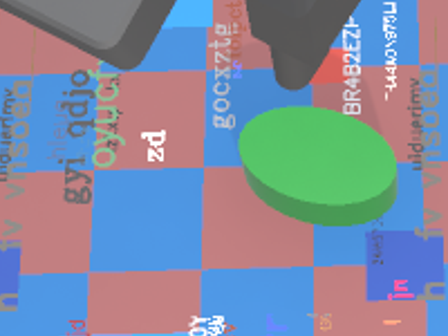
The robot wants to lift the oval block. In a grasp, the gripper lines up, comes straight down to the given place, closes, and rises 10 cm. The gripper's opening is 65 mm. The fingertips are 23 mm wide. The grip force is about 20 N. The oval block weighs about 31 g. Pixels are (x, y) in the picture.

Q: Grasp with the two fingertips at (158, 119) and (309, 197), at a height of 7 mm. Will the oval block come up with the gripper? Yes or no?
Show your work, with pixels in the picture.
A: Way in: a finger hits the oval block at (338, 183).
Answer: No
